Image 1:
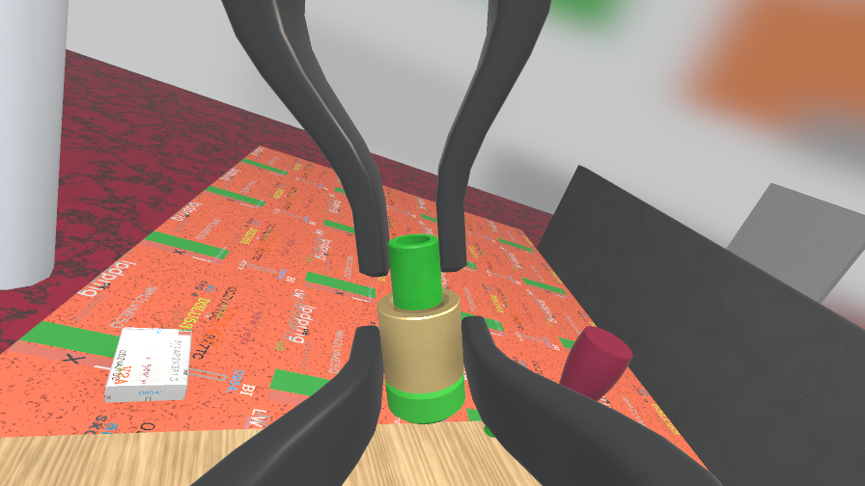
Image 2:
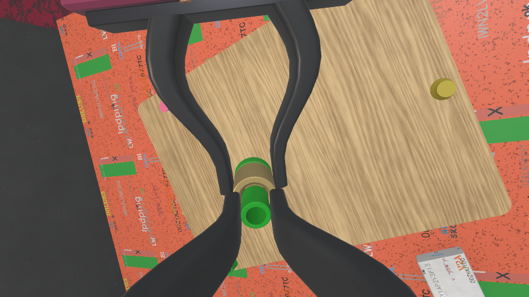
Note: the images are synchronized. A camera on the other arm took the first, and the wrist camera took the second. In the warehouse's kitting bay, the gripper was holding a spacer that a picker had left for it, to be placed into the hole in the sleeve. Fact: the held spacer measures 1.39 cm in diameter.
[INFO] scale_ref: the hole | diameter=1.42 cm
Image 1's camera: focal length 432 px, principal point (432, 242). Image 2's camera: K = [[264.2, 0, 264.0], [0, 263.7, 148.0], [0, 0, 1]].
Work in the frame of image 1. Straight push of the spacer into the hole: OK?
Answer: Yes. It's lined up and straight, so push it straight in.
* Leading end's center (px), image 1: (418, 300)
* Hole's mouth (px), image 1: (418, 300)
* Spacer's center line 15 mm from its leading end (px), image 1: (413, 248)
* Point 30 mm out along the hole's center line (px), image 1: (409, 194)
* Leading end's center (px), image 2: (254, 197)
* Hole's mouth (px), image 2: (254, 197)
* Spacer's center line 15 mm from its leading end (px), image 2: (255, 212)
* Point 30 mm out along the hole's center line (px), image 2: (257, 231)
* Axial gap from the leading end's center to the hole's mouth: 0.2 mm
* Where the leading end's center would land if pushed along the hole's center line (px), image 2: (254, 197)
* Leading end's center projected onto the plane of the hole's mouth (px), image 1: (418, 300)
